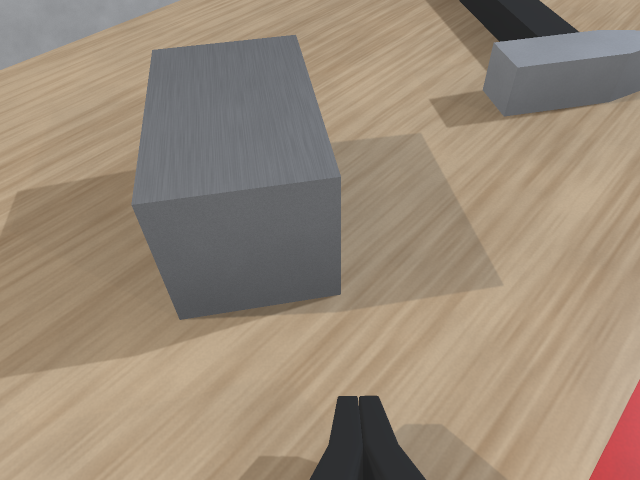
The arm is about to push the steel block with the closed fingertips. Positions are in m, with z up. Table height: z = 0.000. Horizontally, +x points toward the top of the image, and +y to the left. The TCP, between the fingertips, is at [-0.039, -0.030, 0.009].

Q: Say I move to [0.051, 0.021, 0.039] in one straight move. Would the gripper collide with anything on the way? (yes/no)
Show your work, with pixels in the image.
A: Path of the gripper's tip: [358, 436] to [192, 130]
Height above the table: 0.009 m to 0.039 m
After 0.049 m, a finger hits the steel block at [254, 240].
Answer: yes
